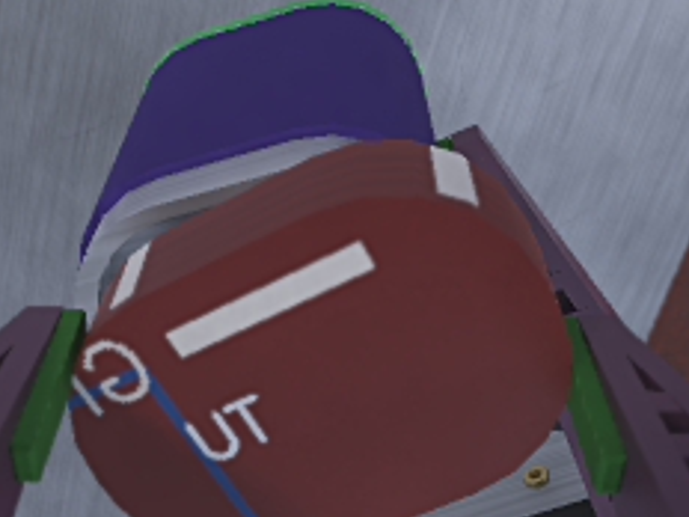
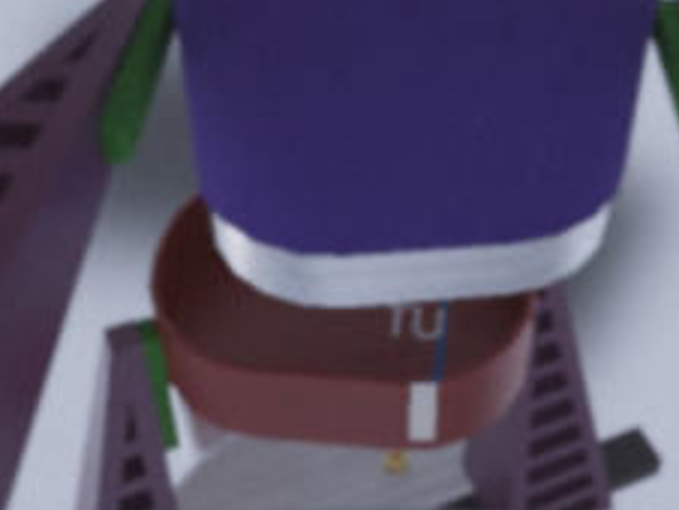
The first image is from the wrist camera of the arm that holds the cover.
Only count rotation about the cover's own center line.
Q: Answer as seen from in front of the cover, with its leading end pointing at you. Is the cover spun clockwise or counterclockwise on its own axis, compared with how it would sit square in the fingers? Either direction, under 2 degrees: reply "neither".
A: clockwise
